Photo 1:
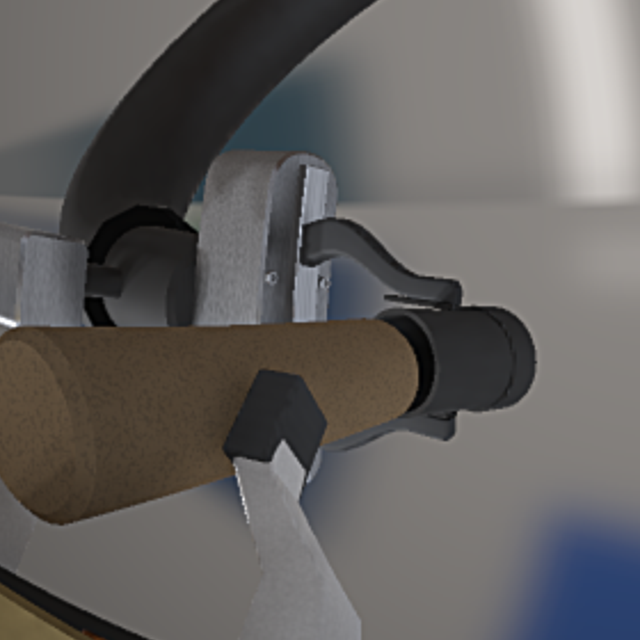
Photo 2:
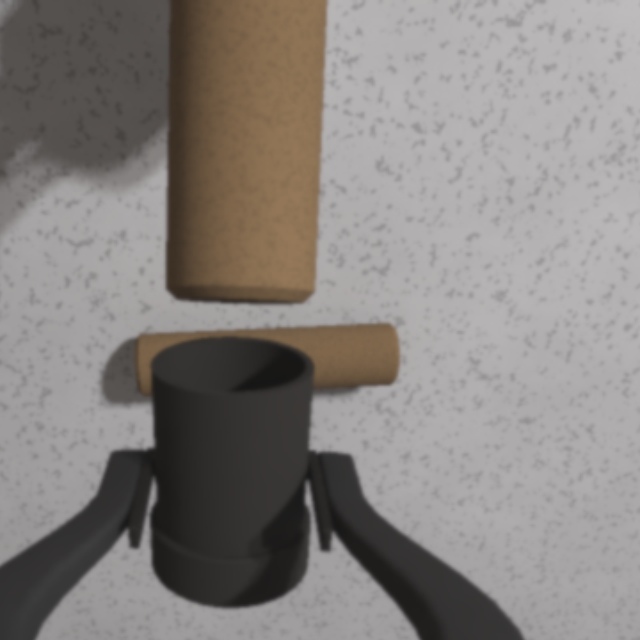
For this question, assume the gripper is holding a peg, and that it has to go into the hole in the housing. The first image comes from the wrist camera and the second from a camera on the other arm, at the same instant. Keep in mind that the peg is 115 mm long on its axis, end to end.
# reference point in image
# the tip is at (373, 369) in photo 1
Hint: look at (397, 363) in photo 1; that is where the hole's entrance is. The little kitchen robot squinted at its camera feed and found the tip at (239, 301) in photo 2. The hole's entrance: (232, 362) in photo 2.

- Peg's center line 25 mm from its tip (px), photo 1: (327, 379)
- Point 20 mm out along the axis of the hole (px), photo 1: (345, 364)
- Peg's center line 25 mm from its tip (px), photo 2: (243, 164)
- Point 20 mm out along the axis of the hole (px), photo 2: (233, 259)
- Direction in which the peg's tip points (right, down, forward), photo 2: [-0.03, 0.99, 0.13]
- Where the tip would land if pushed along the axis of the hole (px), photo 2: (238, 358)
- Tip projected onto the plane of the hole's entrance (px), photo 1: (402, 368)

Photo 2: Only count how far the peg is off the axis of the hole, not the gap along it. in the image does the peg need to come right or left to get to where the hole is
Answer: left

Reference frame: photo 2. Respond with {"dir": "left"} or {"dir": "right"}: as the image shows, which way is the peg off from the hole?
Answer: {"dir": "right"}

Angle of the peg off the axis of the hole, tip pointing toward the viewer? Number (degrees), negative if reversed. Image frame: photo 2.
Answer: 19

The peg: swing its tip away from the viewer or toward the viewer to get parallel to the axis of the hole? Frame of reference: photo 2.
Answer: Away

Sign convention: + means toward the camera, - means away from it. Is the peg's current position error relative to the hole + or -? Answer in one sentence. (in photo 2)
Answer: The error is -.

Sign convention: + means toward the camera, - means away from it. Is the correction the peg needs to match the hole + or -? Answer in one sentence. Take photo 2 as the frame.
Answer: The correction is +.

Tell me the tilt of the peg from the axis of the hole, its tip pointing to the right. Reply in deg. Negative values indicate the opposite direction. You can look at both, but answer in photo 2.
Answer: -1

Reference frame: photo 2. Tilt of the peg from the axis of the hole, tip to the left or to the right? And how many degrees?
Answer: 1° left
